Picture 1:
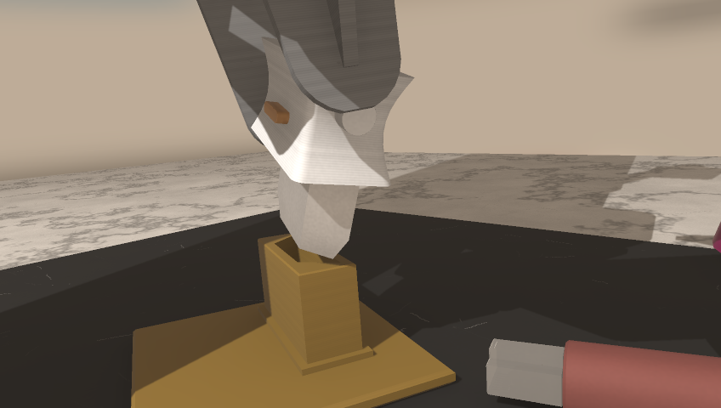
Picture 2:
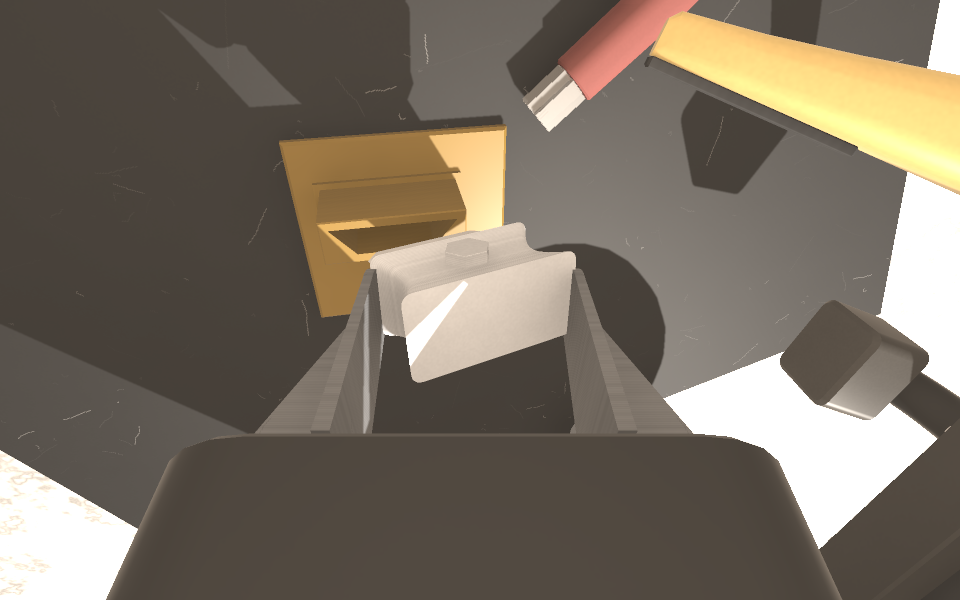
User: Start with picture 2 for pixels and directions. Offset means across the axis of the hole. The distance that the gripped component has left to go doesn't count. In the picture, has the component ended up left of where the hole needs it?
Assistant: No
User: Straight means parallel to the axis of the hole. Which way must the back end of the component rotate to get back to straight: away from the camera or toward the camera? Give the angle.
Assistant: Away from the camera, 9°
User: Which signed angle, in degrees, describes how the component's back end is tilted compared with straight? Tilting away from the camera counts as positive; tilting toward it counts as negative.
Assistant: -9°
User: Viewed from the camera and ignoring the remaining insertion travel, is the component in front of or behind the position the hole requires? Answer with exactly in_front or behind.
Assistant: behind
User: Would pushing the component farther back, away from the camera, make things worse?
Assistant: Yes
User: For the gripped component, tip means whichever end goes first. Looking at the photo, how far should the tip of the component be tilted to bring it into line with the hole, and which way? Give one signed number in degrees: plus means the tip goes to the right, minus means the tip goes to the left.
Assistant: 16°
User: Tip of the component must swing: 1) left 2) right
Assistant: 2
